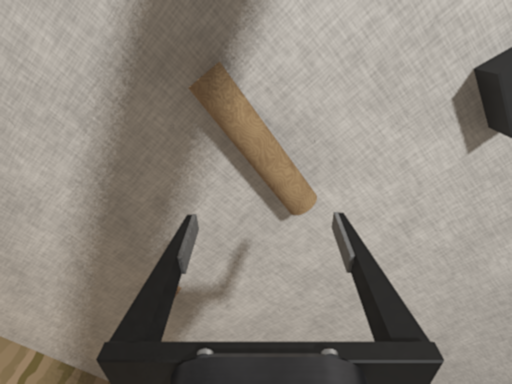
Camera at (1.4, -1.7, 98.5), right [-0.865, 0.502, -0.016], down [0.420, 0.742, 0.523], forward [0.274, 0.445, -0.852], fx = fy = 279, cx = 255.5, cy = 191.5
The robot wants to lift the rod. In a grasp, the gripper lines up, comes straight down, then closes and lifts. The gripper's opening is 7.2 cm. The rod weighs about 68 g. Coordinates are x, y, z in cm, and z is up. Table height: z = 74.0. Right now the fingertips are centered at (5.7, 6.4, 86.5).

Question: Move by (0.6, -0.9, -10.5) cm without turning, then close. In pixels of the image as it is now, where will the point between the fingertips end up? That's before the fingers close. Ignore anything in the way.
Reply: (252, 140)

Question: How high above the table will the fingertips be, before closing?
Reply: 2.0 cm

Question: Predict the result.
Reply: It slips out of the fingers as they lift.
